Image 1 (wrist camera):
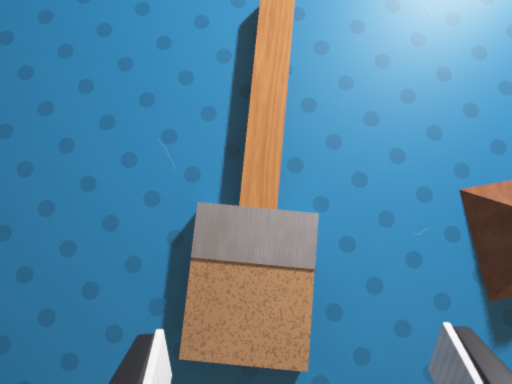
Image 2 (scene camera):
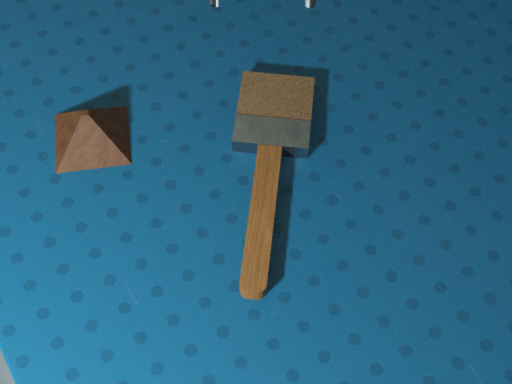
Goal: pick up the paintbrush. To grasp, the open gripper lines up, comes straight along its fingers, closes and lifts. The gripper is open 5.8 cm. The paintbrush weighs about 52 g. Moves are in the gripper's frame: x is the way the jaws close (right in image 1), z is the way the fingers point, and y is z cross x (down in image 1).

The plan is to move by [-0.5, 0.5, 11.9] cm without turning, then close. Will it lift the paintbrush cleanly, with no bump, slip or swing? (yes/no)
yes
